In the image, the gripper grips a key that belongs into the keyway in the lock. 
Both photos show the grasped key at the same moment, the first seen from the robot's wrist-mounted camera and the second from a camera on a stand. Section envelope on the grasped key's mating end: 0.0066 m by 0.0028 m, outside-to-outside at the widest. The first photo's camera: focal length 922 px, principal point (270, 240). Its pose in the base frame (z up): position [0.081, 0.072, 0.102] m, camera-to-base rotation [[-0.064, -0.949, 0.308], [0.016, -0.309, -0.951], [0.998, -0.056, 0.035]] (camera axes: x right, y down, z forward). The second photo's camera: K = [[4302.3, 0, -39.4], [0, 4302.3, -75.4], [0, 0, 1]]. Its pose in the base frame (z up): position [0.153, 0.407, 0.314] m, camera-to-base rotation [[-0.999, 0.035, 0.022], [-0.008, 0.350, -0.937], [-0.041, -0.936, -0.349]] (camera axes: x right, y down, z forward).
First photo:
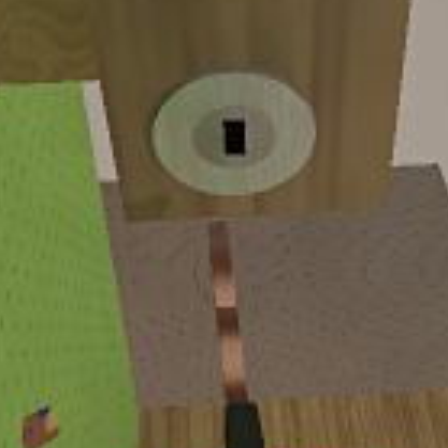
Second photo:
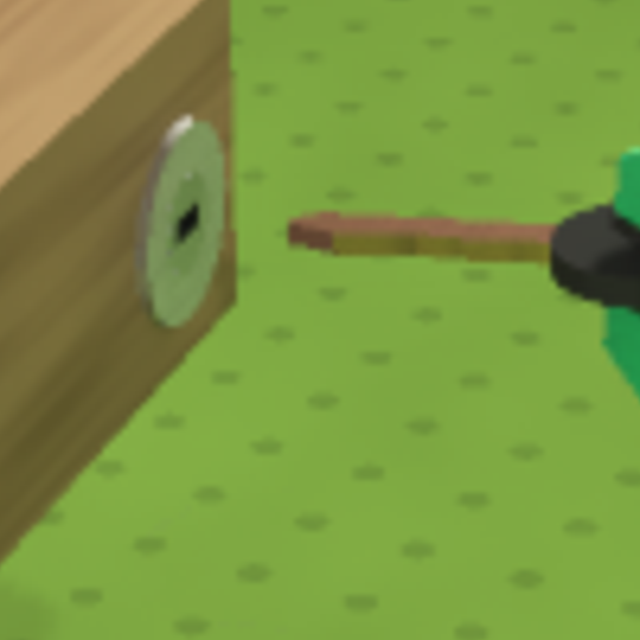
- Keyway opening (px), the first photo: (234, 137)
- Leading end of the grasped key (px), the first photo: (216, 225)
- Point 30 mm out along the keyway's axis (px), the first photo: (243, 291)
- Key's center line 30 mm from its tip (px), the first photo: (236, 402)
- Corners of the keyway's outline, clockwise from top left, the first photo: (222, 120), (244, 119), (245, 154), (225, 155)
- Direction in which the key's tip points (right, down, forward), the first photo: [-0.12, -0.79, 0.61]
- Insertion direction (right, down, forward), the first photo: [-0.07, -0.74, 0.67]
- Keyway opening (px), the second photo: (187, 223)
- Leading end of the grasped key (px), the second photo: (290, 231)
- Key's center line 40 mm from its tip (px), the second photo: (623, 250)
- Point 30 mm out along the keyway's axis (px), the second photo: (429, 260)
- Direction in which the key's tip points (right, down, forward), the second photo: [-0.93, -0.03, 0.35]
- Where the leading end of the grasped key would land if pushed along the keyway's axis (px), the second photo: (216, 220)
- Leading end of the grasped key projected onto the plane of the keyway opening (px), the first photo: (214, 182)

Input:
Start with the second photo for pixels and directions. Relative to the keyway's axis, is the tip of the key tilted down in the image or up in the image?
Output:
Down

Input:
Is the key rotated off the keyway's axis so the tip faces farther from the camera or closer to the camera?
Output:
Closer

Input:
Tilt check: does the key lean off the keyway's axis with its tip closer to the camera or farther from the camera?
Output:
Closer

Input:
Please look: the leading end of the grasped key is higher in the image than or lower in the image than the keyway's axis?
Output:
Higher

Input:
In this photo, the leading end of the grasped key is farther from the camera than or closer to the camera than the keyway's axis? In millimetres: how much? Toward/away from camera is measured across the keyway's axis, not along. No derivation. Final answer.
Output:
Farther, 9.7 mm

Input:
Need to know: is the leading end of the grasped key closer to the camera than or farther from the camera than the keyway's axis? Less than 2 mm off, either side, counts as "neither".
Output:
Farther

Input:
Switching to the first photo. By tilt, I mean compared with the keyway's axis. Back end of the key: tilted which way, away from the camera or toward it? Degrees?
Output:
Away from the camera, 5°

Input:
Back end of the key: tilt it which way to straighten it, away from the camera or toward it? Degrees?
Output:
Toward the camera, 5°

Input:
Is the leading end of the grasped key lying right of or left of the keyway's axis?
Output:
Left
